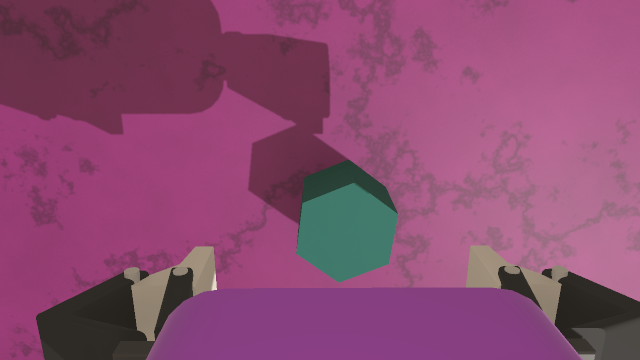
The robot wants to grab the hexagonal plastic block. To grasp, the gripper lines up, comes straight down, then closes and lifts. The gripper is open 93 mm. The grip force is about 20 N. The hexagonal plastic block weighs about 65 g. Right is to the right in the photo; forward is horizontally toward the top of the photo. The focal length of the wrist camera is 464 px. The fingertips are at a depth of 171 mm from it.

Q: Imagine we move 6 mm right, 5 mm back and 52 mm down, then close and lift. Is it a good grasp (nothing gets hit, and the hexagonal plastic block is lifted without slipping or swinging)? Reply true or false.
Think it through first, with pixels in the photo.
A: Open fingertips: [251, 227] and [445, 226]
Their height above the table: 37 mm
Way in: clear.
The fingers overlap it by 4 mm from their tips.
Width at the pads: 47 mm
Once gripped, the pads press on it head-on.
Weight: about 65 g
Center of mass: [344, 218], 2 mm horizontally from the middle of where it's gripped
The pads can hold that.
Answer: true

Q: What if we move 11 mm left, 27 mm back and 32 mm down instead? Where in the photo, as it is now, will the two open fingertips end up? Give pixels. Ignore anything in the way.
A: [208, 290] and [414, 289]

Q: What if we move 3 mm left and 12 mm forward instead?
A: [205, 240] and [463, 239]

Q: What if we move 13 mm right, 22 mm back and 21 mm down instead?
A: [260, 293] and [477, 292]

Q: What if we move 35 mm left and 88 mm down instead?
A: [183, 192] and [353, 192]

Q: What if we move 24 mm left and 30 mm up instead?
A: [115, 319] and [420, 318]

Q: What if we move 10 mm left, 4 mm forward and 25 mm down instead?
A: [203, 233] and [425, 232]

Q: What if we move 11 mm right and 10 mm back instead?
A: [245, 295] and [493, 294]

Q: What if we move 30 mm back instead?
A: [220, 339] and [460, 338]
